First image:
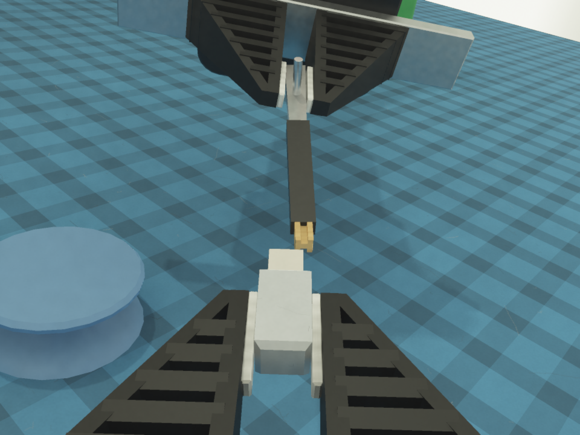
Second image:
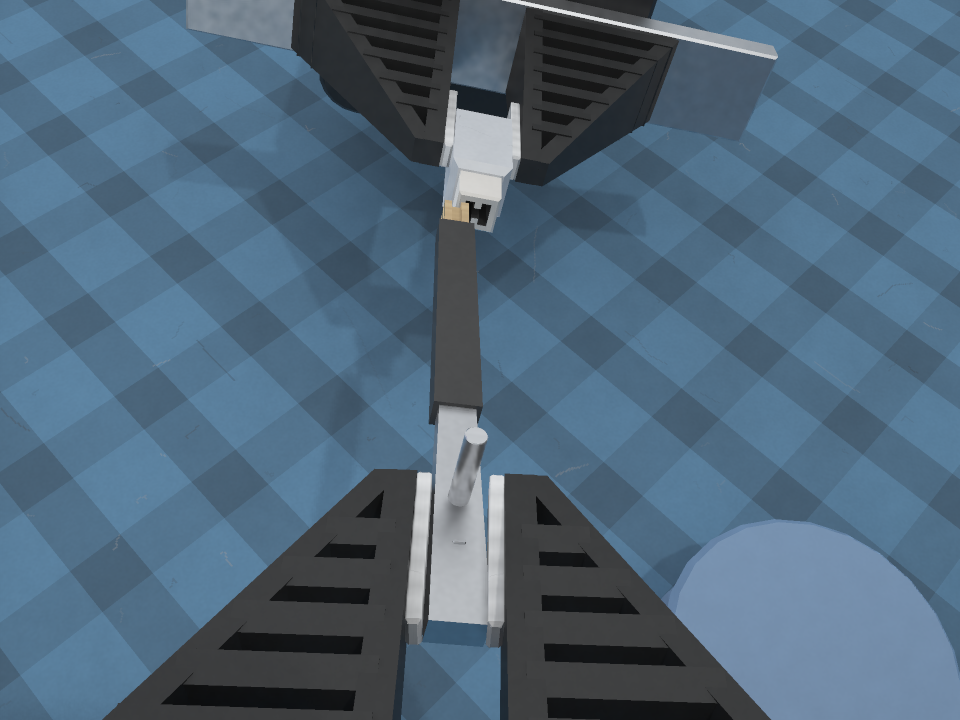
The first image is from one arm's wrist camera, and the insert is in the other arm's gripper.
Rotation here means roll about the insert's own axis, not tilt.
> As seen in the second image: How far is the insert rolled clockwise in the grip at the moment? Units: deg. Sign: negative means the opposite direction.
+9

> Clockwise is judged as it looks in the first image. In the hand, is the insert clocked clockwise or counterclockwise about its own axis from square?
counterclockwise

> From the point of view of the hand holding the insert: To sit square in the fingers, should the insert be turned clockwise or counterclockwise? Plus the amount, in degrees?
counterclockwise, 9°
